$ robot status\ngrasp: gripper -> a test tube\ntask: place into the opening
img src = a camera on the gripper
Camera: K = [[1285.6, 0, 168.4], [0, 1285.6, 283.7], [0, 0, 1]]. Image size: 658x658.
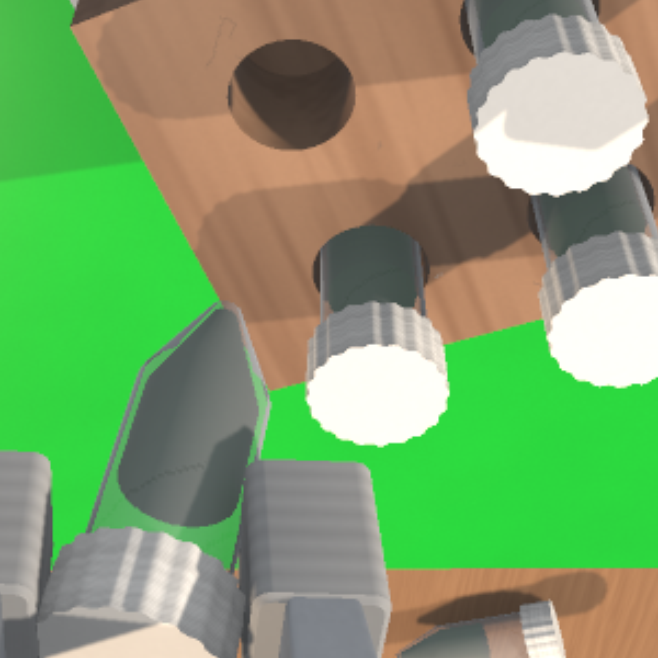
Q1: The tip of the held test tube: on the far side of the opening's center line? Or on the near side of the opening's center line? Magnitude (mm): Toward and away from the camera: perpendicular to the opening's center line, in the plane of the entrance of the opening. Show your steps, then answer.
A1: Tip at [225, 312], opening at [291, 96]
Gap along the axis ≈ 30.3 mm
Pushed straight in, it lands at [240, 139]
Its miss has a component of 45.2 px to the far side
Scale that way ≈ 7.7 px/mm
Offset = 45.2 / 7.7 = 5.9 mm
Answer: 5.9 mm to the far side
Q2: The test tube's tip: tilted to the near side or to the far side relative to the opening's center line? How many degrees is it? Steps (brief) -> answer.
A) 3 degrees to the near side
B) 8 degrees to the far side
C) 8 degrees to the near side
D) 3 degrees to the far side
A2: Tip at [225, 312]
30 mm back along its center line: [153, 572]
If it were straight, that would be at [204, 564]
The difference has a component of 14.9 px to the far side
At about 8.22 px/mm, that's 14.9 / 8.22 = 1.8 mm
Its tail end leans asin(1.8 / 30) = 3° that way, so its tip points to the near side
Answer: A
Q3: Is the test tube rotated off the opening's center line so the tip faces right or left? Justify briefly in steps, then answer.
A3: Tip at [225, 312]
30 mm back along its center line: [153, 572]
If it were straight, that would be at [204, 564]
The difference has a component of 50.8 px left
At about 12.9 px/mm, that's 50.8 / 12.9 = 3.9 mm
Its tail end leans asin(3.9 / 30) = 7° that way, so its tip points right
Answer: right
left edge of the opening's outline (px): [227, 93]
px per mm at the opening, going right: 9.1
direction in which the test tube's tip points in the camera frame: [0.22, -0.66, 0.72]
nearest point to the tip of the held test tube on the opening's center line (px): [286, 267]
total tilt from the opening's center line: 8 degrees
